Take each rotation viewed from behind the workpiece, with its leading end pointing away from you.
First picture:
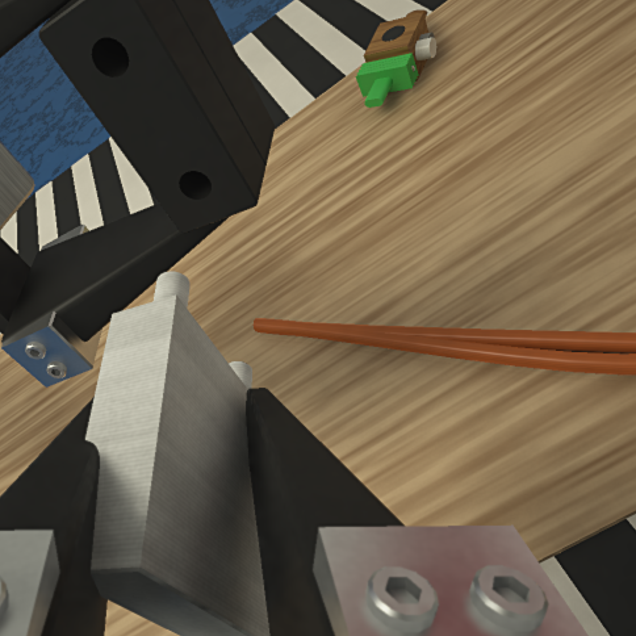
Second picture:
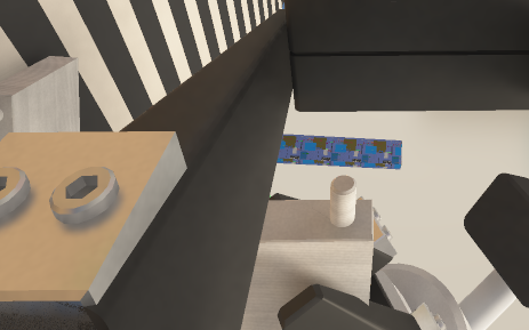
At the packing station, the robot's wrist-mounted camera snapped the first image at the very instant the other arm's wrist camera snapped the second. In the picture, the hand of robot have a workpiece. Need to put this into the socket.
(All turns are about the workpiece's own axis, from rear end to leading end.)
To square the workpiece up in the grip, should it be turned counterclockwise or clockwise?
Clockwise

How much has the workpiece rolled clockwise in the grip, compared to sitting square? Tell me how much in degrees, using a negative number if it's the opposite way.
-28
